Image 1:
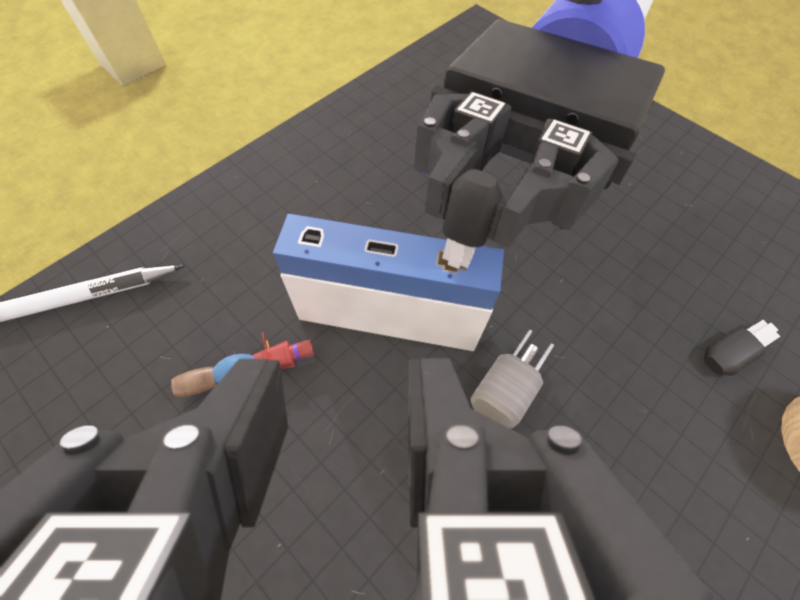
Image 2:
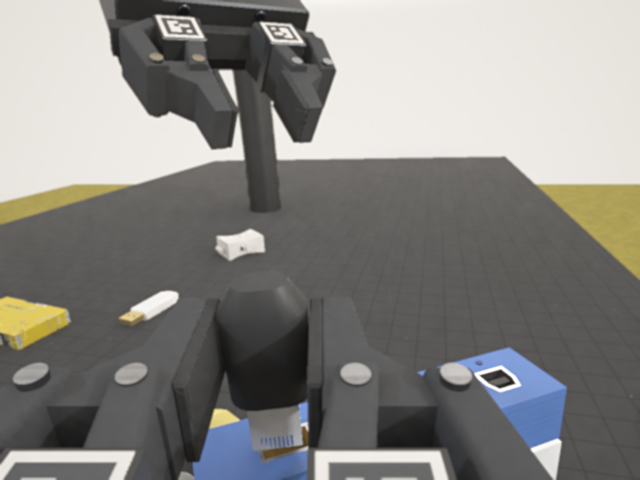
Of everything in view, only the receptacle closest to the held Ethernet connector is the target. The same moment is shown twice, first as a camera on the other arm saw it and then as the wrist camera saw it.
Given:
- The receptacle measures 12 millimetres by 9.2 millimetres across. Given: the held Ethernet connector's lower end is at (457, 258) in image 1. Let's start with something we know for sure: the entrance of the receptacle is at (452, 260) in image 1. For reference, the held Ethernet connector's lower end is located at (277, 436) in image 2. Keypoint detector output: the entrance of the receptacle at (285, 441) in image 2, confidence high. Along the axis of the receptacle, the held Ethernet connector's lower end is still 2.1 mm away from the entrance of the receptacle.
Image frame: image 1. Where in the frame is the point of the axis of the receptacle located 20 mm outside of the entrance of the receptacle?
(458, 232)
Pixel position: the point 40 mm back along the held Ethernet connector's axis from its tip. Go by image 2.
(260, 297)
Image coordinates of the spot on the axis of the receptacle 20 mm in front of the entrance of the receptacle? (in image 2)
(279, 371)
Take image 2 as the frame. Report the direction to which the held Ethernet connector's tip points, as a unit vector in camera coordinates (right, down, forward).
[0.04, 0.90, 0.43]
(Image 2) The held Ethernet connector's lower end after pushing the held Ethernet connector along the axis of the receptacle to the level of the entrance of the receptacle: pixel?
(278, 443)
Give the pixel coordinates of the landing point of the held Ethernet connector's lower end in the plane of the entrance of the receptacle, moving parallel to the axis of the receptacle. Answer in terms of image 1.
(456, 260)
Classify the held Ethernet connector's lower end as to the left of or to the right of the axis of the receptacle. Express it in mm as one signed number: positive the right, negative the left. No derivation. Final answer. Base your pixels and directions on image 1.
1.9
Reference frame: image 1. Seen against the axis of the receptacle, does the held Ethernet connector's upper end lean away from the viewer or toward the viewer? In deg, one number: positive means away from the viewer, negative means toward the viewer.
8
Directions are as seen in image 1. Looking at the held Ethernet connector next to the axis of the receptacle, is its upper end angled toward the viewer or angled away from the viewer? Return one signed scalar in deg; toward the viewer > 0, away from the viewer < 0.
-8
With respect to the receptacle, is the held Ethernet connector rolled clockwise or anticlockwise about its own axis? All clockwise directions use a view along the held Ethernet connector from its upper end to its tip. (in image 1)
clockwise
